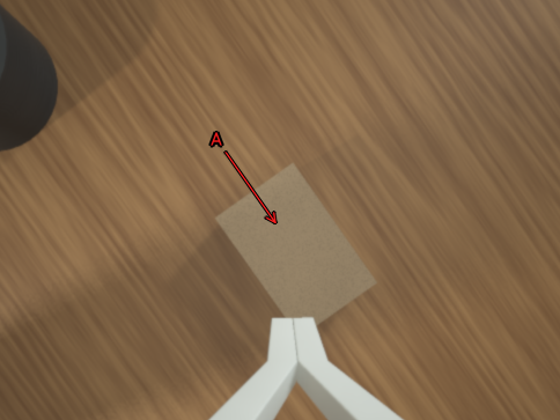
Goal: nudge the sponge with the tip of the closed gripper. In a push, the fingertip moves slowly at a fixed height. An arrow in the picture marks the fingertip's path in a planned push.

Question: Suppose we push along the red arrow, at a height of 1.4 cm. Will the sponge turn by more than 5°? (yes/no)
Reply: no

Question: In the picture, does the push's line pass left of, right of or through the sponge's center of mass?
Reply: Through it
